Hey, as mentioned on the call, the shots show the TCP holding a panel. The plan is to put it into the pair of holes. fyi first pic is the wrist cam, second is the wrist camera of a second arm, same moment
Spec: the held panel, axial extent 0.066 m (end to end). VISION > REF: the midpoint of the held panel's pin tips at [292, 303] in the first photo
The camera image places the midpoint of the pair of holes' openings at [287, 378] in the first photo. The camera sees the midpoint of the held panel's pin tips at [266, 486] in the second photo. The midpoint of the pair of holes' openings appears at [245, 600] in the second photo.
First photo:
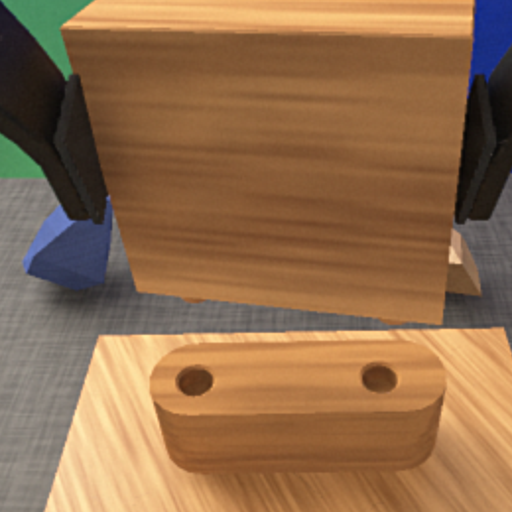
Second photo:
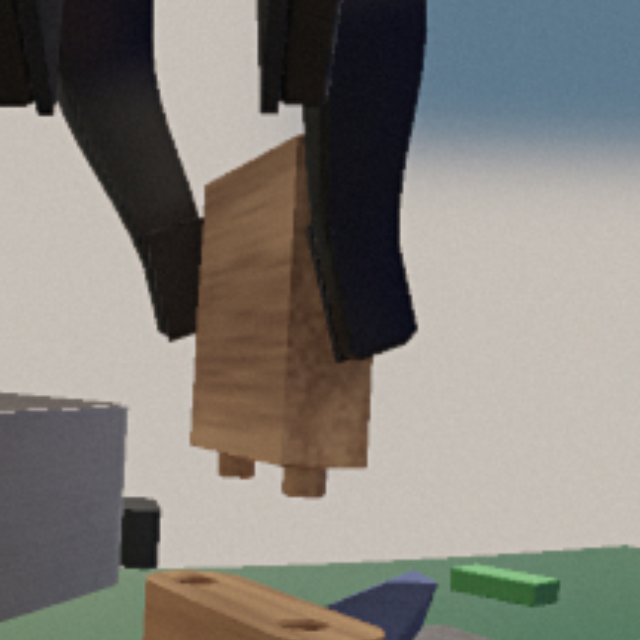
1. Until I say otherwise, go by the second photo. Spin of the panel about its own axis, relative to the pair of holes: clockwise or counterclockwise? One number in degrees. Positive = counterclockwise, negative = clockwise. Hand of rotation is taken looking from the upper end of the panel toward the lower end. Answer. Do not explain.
-12

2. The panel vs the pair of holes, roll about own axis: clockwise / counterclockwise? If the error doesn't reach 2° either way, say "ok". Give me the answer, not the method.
Clockwise

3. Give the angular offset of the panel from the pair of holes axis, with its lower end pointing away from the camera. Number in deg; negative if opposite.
-2

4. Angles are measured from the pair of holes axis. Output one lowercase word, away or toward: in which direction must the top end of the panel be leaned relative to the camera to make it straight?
toward

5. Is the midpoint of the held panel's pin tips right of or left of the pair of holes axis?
Right

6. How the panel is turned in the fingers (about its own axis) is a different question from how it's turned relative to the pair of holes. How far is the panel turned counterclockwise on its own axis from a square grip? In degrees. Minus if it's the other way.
-13
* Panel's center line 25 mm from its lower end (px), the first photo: [284, 215]
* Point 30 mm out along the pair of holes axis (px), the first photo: [282, 292]
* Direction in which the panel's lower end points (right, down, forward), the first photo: [0.06, 0.76, 0.65]
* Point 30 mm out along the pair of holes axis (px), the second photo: [254, 458]
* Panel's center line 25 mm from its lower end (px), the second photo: [273, 364]
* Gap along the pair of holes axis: 0.0245 m
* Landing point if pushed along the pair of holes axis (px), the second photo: [259, 602]
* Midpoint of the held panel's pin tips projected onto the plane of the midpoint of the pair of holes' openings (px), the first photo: [296, 371]

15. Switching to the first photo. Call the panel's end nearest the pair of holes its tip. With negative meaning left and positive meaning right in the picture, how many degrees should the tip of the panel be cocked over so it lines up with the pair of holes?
-2°

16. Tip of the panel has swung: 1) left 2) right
2
